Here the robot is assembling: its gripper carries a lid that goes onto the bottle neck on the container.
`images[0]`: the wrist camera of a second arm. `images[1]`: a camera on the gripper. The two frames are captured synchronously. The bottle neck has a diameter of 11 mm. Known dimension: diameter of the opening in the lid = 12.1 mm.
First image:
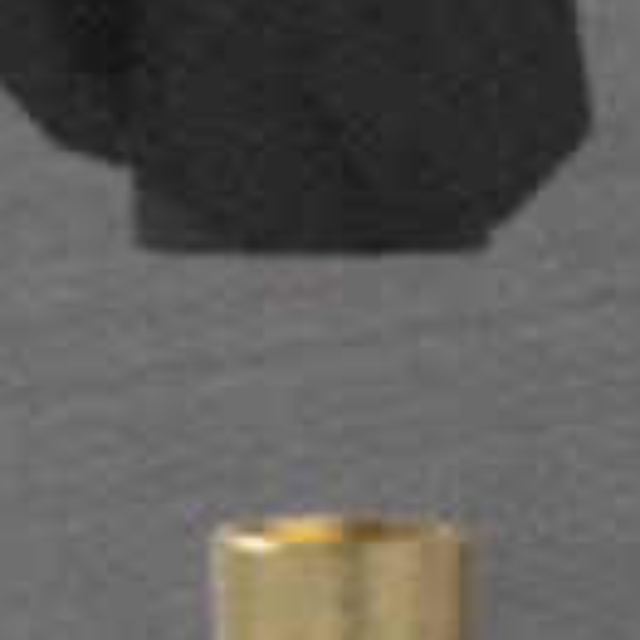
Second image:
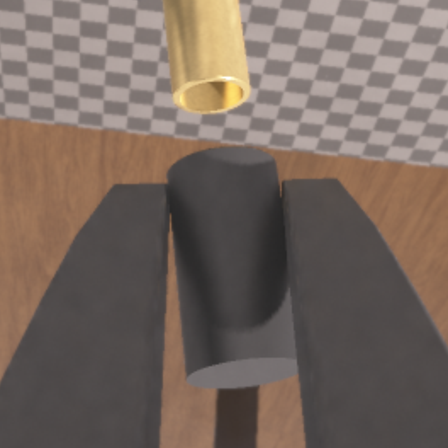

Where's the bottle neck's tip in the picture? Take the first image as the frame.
(341, 529)

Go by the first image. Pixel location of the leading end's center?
(312, 250)

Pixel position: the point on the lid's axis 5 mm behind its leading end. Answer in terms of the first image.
(311, 126)

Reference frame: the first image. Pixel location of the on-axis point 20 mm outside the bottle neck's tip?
(341, 44)

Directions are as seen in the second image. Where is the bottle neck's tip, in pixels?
(211, 96)

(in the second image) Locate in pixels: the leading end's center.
(221, 168)

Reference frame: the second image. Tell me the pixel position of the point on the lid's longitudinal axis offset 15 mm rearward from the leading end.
(234, 276)

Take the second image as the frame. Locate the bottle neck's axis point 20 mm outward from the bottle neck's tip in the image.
(227, 231)

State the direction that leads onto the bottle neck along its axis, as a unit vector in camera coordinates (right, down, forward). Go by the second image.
[-0.11, -0.89, 0.43]

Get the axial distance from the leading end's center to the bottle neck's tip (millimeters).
12

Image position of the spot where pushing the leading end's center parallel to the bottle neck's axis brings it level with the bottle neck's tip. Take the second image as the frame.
(212, 91)

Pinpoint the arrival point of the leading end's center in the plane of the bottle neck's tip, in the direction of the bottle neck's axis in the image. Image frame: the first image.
(312, 532)

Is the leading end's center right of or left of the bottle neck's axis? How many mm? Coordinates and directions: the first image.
1 mm left

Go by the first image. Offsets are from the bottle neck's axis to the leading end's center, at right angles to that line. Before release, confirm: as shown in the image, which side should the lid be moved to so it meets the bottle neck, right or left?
Right

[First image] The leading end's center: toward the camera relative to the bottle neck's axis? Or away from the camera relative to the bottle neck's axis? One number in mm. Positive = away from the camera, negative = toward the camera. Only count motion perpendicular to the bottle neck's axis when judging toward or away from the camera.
-1

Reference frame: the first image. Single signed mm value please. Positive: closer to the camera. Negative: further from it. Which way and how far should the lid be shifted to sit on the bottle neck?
-1

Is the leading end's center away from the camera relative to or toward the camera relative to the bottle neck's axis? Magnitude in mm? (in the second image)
2 mm toward

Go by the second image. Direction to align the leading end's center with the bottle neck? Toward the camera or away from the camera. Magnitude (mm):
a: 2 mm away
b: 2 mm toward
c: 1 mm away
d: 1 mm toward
a
